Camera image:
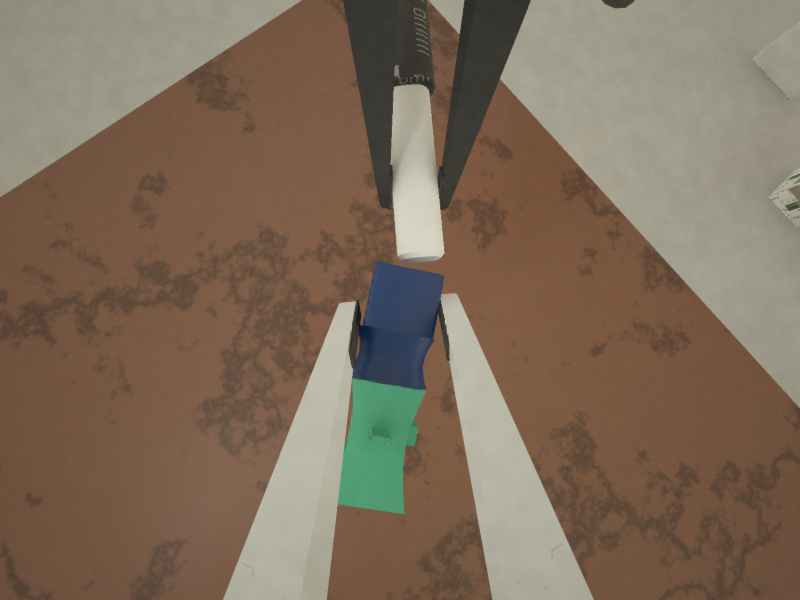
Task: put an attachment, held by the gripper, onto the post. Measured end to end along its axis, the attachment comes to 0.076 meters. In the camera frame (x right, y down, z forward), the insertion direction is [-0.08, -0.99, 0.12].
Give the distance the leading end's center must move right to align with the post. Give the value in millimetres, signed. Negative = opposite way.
5

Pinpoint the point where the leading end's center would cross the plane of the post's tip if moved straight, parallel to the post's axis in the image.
x=406, y=261

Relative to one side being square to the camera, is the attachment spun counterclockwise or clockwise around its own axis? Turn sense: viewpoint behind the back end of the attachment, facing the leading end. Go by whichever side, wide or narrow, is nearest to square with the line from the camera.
clockwise

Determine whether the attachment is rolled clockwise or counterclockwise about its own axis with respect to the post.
clockwise

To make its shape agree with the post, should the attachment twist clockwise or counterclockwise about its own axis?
counterclockwise

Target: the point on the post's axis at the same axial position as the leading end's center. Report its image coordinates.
x=422, y=270

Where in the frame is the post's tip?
x=421, y=259

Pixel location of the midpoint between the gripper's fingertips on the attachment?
x=398, y=304

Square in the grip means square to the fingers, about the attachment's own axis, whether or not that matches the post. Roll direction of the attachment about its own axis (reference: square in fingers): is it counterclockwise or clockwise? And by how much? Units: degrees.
9° clockwise

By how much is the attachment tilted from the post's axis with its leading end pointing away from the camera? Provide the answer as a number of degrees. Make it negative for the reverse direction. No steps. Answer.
1

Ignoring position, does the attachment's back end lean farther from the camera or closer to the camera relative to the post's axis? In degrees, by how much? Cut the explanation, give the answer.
1° closer

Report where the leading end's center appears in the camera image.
x=407, y=272

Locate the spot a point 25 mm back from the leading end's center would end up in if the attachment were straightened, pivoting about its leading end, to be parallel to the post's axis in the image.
x=413, y=343

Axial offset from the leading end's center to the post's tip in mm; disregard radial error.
4 mm
